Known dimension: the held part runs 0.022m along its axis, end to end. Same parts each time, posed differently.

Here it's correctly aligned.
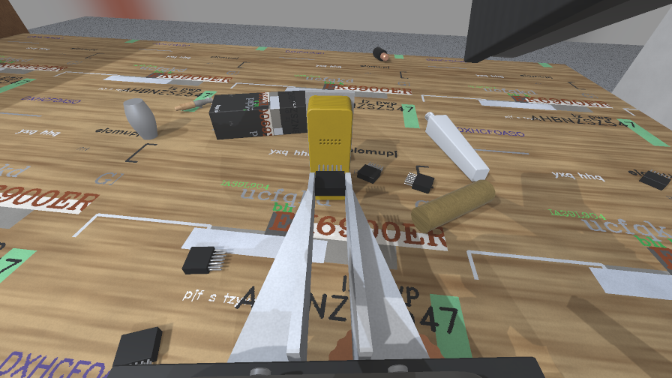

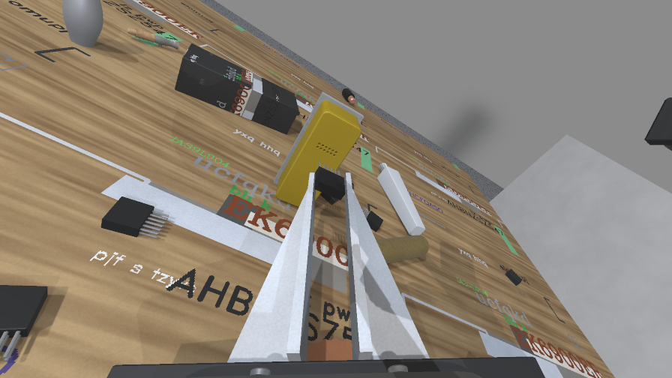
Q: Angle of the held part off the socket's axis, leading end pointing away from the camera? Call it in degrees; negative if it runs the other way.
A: 0
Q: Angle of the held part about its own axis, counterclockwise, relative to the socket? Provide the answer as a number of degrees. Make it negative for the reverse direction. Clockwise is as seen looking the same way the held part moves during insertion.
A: 0
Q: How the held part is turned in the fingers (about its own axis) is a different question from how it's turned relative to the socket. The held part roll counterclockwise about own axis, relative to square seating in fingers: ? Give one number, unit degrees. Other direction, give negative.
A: -30
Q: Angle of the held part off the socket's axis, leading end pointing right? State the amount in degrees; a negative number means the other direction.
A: 0
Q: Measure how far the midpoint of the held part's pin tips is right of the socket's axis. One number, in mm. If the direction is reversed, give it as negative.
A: 0
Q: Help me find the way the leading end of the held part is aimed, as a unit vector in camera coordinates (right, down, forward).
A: [-0.08, -0.61, 0.79]

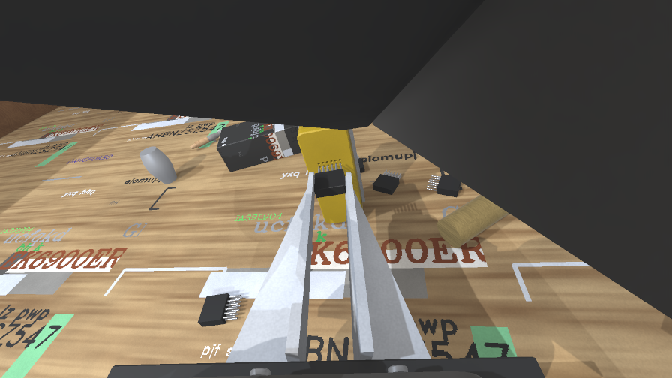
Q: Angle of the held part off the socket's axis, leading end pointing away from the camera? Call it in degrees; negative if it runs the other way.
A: 0
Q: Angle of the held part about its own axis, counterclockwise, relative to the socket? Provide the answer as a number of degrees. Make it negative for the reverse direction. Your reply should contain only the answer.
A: 0
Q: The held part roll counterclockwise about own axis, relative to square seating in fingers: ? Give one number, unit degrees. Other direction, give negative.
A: 12
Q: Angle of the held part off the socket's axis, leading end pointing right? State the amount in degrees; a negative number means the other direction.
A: 0
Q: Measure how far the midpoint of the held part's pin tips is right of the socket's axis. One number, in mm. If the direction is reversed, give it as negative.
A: 0
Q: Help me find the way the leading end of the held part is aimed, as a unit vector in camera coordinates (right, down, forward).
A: [-0.03, -0.67, 0.74]

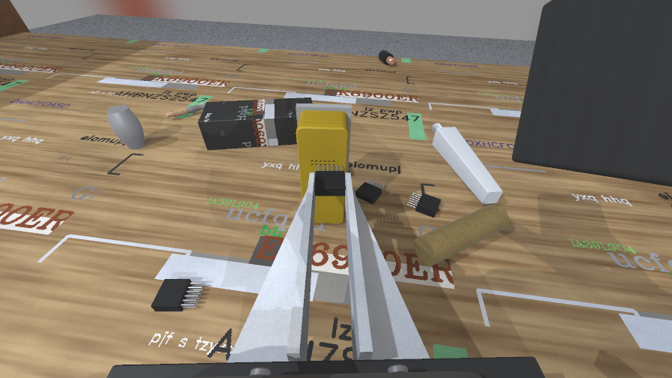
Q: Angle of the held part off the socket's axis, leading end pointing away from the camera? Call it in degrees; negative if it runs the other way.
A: 0
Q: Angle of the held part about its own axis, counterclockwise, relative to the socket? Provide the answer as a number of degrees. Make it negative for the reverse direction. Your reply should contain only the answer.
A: 0
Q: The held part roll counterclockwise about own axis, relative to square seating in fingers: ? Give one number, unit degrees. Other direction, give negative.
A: 0
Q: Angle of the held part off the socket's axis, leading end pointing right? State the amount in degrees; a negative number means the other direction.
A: -2
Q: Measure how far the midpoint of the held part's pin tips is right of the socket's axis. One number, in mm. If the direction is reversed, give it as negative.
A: 4
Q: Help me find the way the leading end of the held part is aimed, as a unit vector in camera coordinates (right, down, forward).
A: [-0.03, -0.67, 0.74]

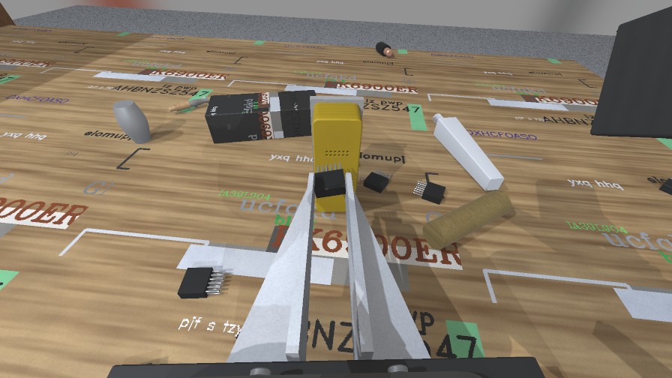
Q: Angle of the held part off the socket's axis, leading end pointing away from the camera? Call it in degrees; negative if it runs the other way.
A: -1
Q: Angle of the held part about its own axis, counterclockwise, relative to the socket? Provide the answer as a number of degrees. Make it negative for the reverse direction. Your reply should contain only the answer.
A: 11
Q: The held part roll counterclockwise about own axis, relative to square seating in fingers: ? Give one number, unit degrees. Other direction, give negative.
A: 10
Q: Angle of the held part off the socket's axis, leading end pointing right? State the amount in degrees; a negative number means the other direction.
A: -1
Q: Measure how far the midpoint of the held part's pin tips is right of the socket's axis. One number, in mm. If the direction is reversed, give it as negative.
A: -5
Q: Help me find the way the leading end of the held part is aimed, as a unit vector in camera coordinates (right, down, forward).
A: [-0.05, -0.70, 0.71]

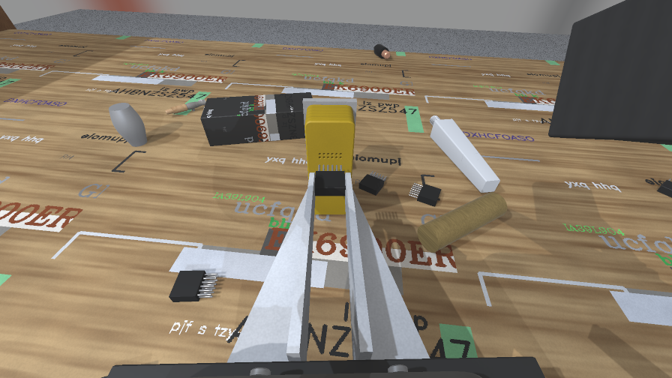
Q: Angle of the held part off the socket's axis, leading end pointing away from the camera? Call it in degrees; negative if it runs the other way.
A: 1
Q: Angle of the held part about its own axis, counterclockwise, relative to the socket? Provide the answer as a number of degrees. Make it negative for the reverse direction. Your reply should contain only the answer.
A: 0
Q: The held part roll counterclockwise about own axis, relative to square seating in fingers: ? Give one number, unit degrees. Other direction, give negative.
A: 0
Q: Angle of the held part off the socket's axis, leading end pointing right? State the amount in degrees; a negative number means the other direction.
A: 0
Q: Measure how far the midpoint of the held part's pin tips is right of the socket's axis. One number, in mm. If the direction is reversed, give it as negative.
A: 0
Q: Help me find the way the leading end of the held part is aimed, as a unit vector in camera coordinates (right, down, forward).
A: [-0.03, -0.67, 0.74]
